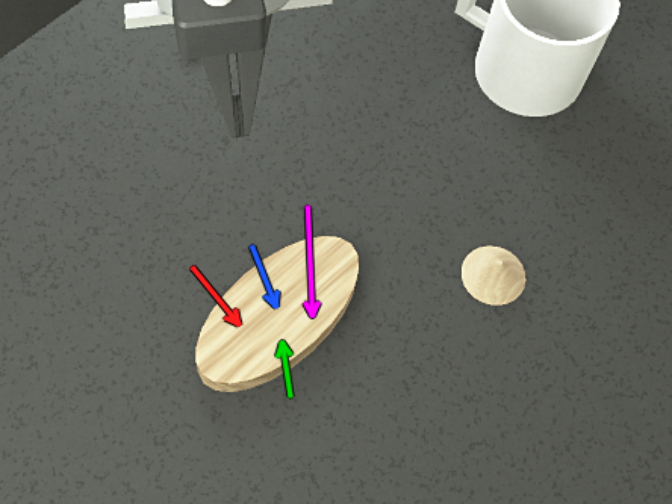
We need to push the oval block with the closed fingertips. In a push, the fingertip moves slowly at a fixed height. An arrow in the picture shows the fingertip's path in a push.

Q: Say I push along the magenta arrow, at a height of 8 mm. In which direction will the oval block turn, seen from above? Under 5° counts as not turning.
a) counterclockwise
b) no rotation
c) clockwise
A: c
